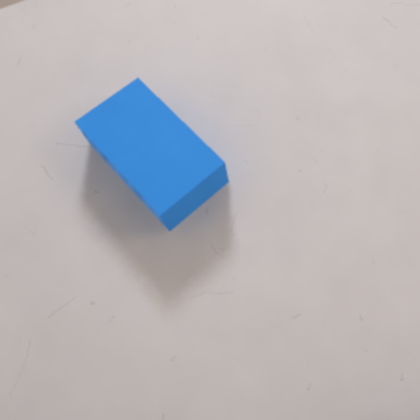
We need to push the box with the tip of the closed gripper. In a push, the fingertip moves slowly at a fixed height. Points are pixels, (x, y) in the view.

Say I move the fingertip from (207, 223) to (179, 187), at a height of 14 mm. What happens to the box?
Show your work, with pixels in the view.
In the view, it goes mostly up.
The center of mass is at (153, 152).
The push's line passes through the center of mass.
Pushing up, through the center of mass, slides it with almost no turn.
Answer: It slides along with almost no turn.
